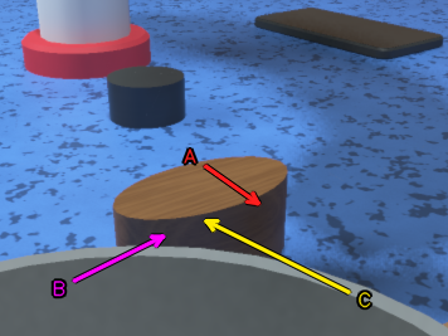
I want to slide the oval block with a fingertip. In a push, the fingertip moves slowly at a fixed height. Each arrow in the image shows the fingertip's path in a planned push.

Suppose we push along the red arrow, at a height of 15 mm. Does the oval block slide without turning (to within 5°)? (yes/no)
no
